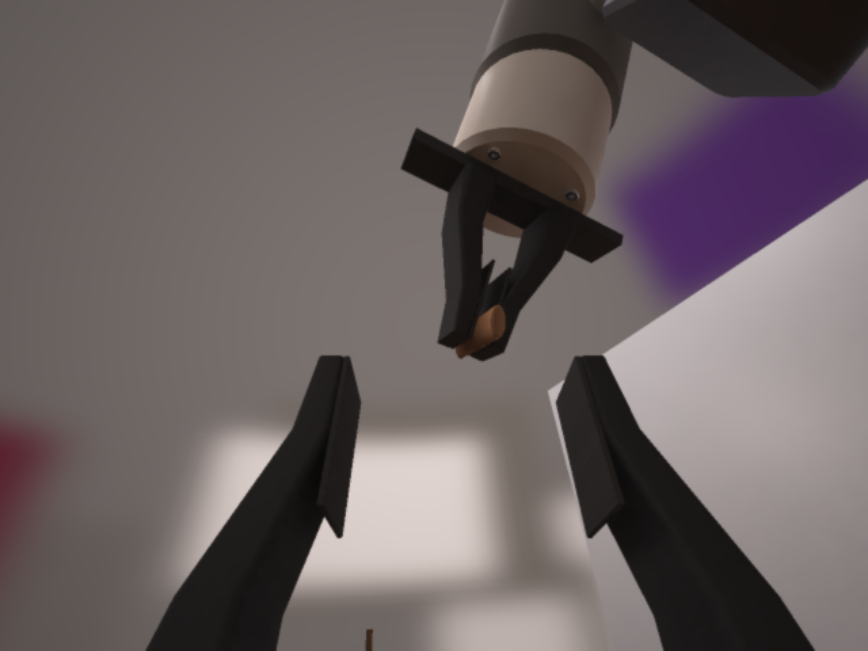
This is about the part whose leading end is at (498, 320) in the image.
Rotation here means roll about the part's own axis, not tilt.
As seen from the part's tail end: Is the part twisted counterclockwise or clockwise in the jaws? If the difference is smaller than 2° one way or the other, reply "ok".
Clockwise

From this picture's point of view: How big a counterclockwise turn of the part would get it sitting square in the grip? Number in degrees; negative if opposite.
-15

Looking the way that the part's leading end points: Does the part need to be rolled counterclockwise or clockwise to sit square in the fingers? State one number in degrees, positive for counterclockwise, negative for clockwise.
15
